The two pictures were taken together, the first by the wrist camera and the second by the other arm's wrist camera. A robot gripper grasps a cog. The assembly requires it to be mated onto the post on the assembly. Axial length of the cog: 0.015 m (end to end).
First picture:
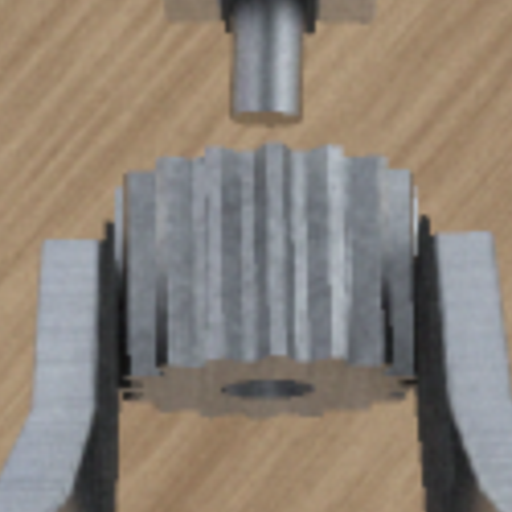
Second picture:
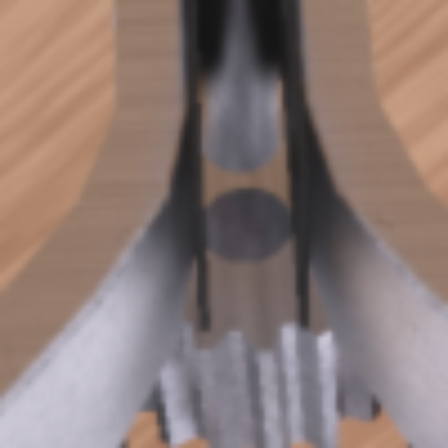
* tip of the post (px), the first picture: [265, 119]
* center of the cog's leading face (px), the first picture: [264, 188]
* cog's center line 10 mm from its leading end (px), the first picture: [267, 326]
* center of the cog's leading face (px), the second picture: [245, 224]
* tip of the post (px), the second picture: [240, 139]
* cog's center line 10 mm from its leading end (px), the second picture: [254, 308]
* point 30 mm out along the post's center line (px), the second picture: [243, 353]
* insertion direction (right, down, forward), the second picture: [-0.07, -0.55, -0.83]
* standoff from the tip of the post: 0.57 cm
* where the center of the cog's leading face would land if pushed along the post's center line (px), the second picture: [245, 180]
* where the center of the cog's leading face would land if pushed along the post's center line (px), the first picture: [267, 109]
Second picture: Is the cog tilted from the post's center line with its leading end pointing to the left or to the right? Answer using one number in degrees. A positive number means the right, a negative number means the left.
-3.1
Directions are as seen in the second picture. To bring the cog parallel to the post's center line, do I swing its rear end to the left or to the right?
left
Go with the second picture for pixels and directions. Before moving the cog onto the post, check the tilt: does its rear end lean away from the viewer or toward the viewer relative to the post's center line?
toward
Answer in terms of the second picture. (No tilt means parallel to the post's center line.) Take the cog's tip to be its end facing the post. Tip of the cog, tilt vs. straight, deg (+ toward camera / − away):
-5.6°
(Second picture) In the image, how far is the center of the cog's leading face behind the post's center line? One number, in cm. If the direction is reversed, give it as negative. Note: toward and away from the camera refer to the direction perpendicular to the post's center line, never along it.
-0.33
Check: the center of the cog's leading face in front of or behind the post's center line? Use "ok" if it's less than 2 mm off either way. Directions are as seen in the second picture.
in front
